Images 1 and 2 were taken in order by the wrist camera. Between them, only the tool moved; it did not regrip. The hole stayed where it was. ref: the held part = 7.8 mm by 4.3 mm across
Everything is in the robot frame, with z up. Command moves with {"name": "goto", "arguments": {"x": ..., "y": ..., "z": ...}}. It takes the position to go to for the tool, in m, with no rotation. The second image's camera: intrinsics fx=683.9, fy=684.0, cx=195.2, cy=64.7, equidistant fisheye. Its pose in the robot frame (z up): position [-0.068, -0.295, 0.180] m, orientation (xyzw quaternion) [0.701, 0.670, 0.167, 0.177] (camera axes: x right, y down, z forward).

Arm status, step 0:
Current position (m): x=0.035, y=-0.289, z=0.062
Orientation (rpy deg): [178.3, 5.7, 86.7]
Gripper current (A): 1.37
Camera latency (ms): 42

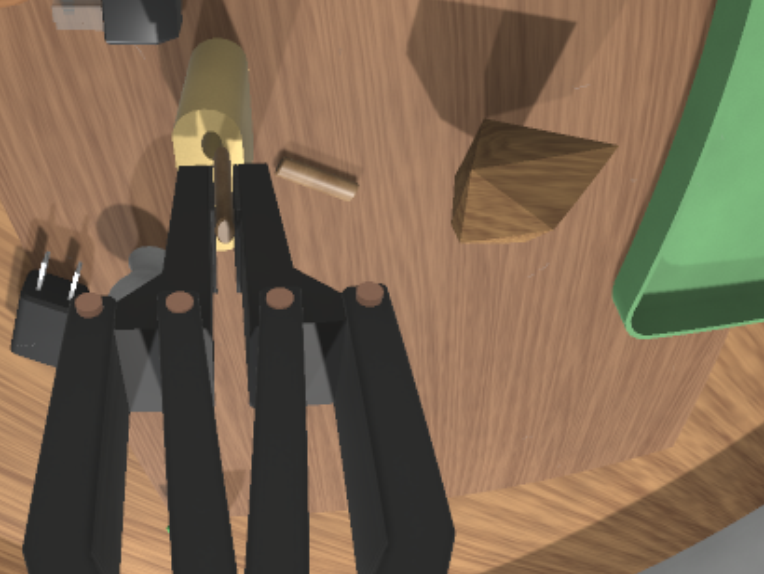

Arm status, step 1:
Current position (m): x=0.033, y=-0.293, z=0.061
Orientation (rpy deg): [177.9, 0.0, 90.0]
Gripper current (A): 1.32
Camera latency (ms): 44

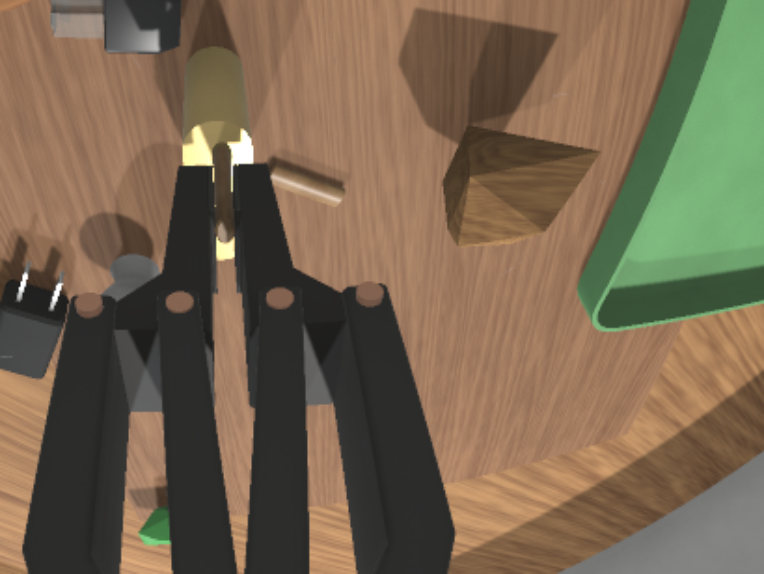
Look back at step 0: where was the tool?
x=0.035, y=-0.289, z=0.062

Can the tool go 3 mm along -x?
{"name": "goto", "arguments": {"x": 0.030, "y": -0.293, "z": 0.061}}
